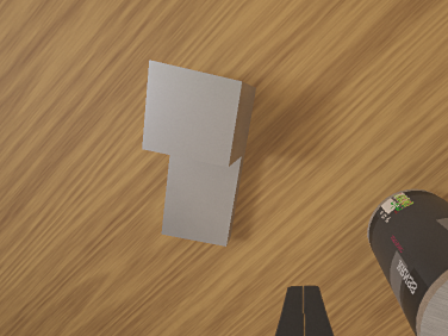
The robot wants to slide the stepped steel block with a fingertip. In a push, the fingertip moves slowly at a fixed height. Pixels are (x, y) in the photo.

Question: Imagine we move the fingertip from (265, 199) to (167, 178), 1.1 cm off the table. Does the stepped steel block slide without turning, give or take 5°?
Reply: No.

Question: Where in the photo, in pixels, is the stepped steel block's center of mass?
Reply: (204, 140)
